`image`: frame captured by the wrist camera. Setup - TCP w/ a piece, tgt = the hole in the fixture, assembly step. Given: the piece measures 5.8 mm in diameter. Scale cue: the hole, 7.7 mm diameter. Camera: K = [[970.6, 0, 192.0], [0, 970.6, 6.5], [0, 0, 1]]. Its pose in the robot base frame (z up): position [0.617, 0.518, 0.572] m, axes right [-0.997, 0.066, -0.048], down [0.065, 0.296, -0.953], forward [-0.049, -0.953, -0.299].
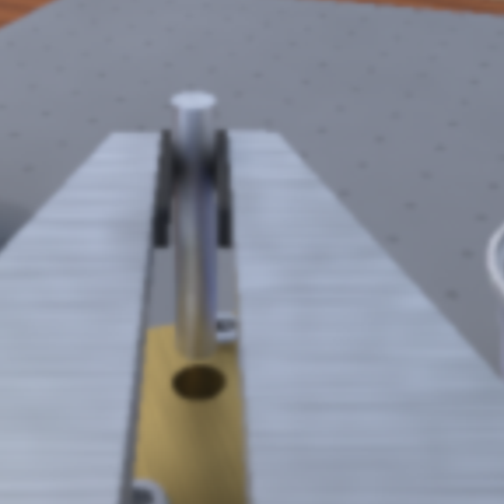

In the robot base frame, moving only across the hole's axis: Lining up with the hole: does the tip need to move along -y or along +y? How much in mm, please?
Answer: 3.6 mm +y
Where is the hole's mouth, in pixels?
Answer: (198, 382)
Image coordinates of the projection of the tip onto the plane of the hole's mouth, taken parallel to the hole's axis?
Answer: (197, 365)
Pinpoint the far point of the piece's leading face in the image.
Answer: (195, 335)
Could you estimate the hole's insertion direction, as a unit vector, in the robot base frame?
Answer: [0.00, 0.00, -1.00]
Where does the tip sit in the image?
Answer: (196, 348)
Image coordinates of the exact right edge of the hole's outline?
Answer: (226, 380)
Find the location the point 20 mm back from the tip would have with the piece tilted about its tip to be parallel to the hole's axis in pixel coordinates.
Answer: (189, 222)
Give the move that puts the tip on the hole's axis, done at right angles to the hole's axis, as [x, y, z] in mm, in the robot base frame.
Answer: [0.0, 3.6, 0.0]
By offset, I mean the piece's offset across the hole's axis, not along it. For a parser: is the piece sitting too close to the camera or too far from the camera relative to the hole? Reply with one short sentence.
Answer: It is too far from the camera.
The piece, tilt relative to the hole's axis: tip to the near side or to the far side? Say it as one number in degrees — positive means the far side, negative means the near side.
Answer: -2
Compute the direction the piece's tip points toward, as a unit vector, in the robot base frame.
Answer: [0.04, 0.03, -1.00]
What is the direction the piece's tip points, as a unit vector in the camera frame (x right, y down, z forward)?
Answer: [0.01, 0.96, 0.27]
